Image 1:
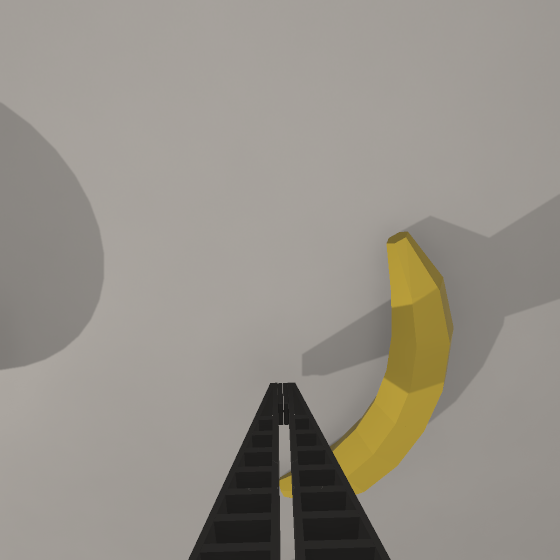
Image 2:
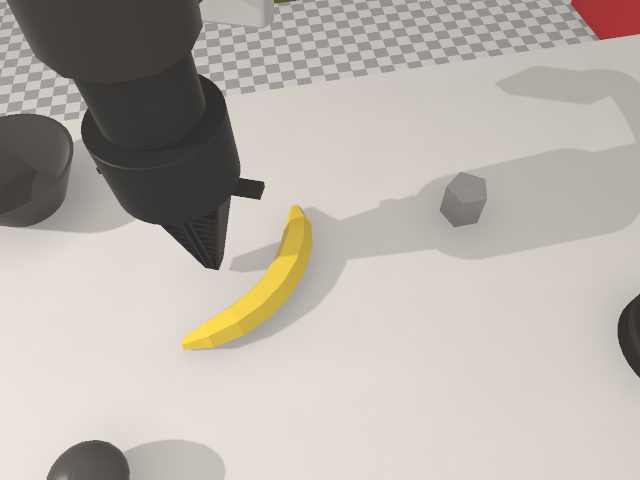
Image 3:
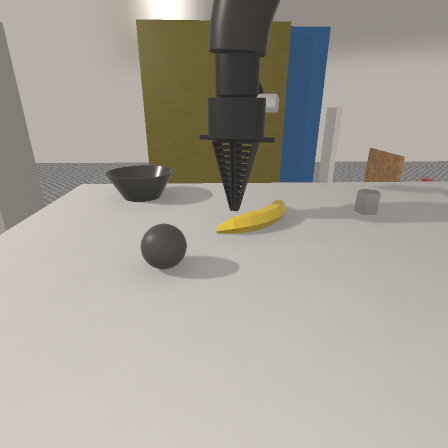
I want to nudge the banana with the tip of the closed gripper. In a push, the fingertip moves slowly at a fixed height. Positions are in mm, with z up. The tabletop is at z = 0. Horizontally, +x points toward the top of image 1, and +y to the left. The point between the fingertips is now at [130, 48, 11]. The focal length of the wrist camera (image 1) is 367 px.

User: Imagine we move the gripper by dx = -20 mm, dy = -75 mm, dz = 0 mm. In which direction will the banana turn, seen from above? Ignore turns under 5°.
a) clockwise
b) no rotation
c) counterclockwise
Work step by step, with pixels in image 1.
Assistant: The push goes from [282, 393] to [435, 424].
In image 1, it goes mostly right.
The center of mass is at [384, 403].
The push's line passes below the center of mass.
Pushing right, below the center of mass, turns it counterclockwise.
Answer: c
